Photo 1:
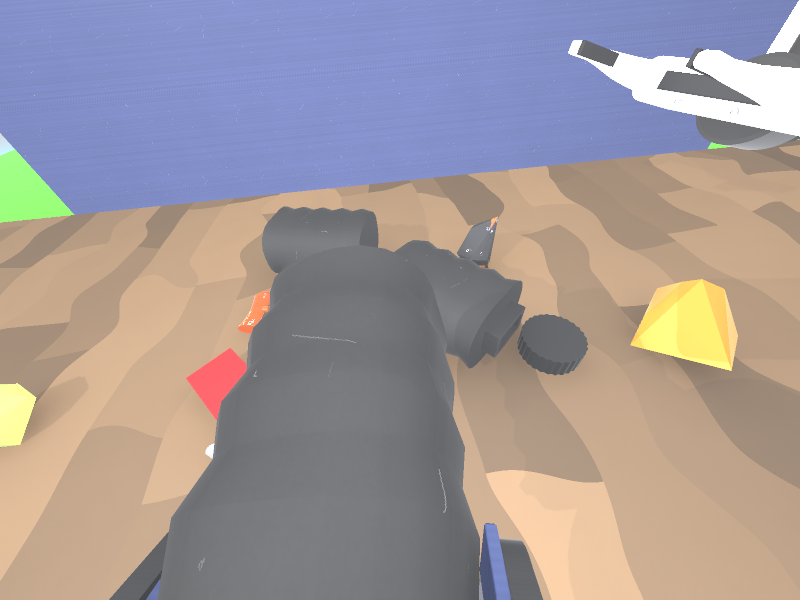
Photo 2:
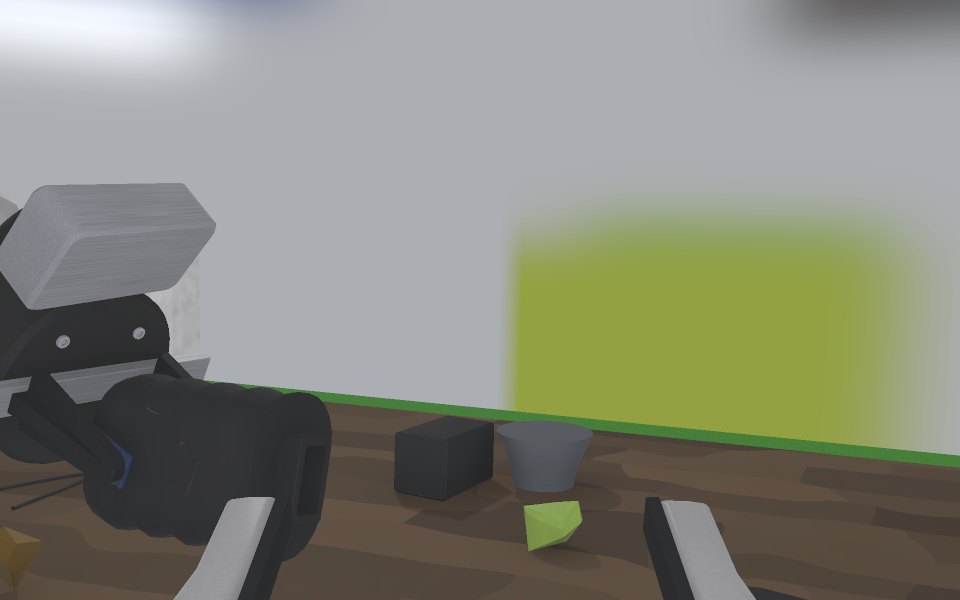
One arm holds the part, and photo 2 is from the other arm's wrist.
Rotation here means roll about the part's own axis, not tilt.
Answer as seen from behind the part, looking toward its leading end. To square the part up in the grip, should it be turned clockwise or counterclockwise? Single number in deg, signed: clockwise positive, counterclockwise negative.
12.9
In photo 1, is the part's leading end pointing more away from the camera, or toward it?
Away
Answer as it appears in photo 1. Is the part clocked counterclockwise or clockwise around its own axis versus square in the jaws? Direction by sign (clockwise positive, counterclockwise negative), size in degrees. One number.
-12.9
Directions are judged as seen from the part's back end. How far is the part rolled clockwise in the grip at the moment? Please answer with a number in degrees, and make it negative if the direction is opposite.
-12.9
